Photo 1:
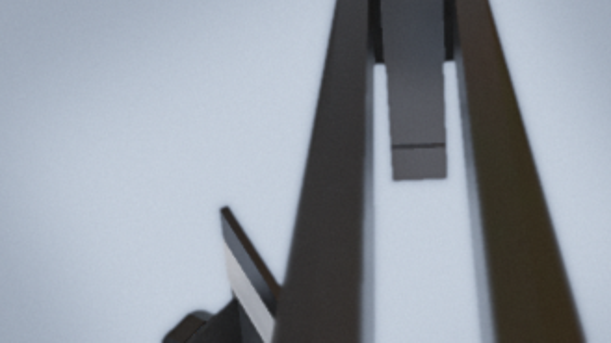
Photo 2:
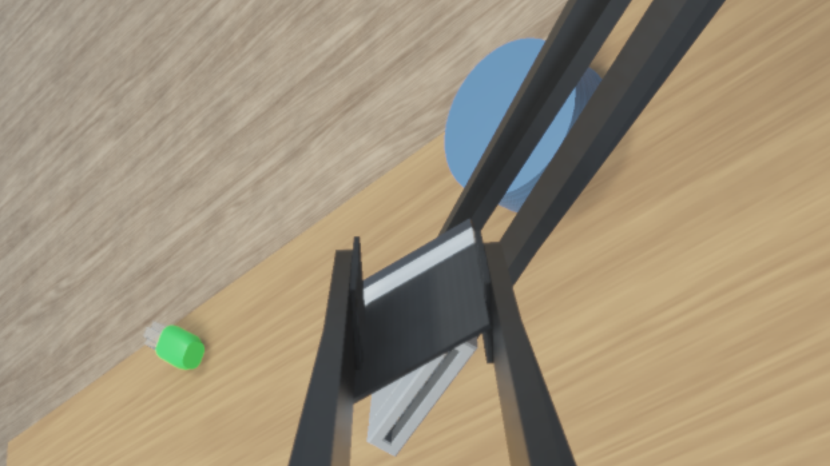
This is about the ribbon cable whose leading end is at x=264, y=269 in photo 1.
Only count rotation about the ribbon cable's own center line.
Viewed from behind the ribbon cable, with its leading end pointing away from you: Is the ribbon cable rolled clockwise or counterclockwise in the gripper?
counterclockwise
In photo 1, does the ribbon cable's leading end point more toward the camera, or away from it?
toward
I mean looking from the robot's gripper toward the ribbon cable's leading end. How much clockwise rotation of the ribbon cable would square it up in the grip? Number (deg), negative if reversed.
+29
